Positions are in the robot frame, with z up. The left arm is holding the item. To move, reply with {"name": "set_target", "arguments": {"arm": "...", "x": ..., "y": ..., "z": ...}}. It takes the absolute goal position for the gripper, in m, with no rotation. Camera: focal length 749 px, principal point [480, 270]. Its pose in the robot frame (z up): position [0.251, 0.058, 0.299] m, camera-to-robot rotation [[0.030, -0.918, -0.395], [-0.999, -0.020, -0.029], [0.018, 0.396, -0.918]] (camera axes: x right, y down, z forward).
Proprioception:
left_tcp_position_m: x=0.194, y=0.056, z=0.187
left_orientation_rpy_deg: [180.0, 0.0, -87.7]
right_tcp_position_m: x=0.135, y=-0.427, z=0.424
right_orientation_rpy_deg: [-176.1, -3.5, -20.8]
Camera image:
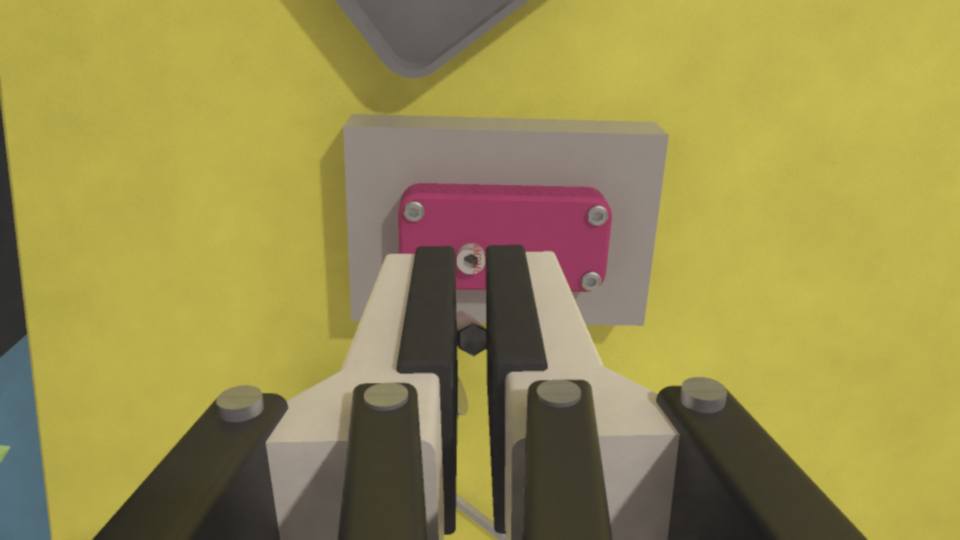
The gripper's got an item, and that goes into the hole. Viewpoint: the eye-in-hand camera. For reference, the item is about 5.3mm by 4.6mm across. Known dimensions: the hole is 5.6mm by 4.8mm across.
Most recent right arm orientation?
[-176.1, -3.5, -20.8]

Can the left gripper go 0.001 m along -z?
{"name": "set_target", "arguments": {"arm": "left", "x": 0.194, "y": 0.056, "z": 0.186}}

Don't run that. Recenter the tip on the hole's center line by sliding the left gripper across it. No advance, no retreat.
{"name": "set_target", "arguments": {"arm": "left", "x": 0.181, "y": 0.053, "z": 0.187}}
